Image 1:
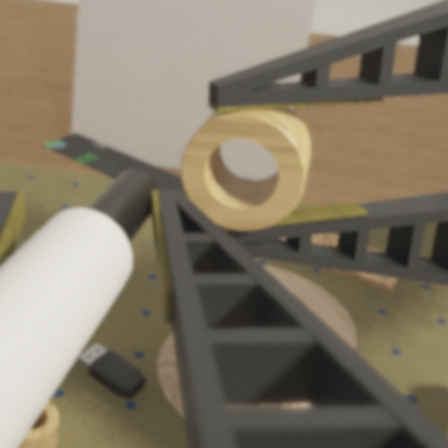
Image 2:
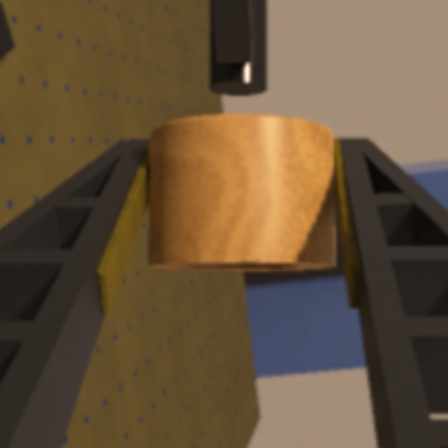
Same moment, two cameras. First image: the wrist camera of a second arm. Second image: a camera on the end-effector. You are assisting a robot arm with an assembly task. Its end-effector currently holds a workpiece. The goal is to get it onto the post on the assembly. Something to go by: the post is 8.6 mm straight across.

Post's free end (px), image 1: (137, 192)
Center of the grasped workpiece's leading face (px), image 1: (241, 174)
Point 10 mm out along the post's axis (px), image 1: (152, 174)
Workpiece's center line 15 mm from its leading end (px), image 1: (252, 150)
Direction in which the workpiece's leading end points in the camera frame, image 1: [-0.31, 0.34, -0.89]
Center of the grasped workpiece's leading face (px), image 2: (243, 134)
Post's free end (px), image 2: (238, 89)
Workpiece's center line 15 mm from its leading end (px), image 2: (242, 255)
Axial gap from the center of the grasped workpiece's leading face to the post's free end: 10.2 mm
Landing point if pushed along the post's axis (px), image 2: (243, 55)
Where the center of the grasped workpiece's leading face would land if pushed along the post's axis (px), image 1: (232, 194)
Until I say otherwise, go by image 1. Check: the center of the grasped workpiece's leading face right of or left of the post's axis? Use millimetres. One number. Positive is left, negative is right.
-16.7
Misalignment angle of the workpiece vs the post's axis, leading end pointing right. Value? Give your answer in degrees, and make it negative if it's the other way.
0
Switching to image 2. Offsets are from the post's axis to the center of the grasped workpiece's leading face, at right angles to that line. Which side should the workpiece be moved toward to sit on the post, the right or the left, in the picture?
left
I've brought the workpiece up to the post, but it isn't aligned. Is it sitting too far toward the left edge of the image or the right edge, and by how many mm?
The right edge, 0.6 mm
